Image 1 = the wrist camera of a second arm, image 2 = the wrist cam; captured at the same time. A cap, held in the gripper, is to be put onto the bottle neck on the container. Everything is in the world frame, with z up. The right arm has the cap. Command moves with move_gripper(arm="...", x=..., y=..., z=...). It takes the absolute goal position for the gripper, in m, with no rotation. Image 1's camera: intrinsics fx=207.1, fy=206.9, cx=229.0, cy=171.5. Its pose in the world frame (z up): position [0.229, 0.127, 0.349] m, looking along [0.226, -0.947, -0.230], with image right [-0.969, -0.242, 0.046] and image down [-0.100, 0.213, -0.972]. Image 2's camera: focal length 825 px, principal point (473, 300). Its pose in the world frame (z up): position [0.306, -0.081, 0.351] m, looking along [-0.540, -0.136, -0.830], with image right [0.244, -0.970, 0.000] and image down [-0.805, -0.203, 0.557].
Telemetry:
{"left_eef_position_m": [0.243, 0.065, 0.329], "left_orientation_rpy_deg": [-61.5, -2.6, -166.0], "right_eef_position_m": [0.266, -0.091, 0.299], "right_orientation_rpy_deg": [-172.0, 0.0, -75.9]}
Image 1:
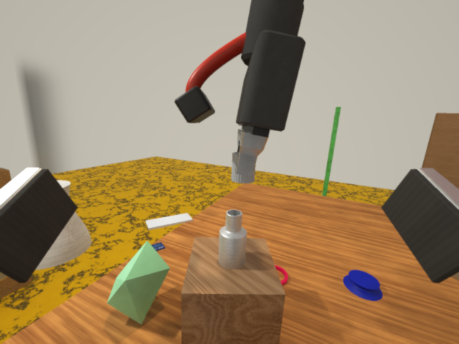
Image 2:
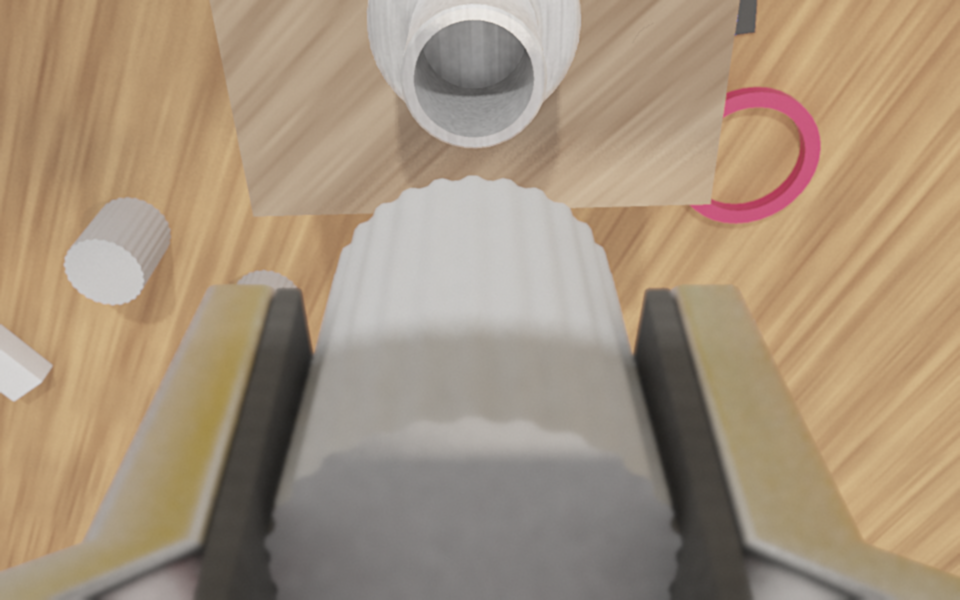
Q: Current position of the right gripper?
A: [0.266, -0.091, 0.299]
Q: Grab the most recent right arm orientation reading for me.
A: [-172.0, 0.0, -75.9]
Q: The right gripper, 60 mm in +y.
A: move_gripper(arm="right", x=0.266, y=-0.031, z=0.299)
